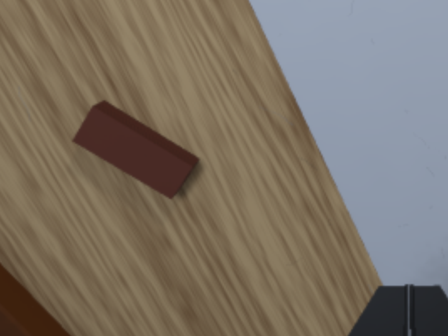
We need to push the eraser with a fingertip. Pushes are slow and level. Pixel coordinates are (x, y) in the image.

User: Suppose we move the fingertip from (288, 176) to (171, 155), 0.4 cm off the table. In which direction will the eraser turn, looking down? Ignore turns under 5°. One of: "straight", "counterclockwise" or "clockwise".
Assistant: straight

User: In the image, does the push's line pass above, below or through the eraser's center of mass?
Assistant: Through it

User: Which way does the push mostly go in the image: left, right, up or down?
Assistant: left
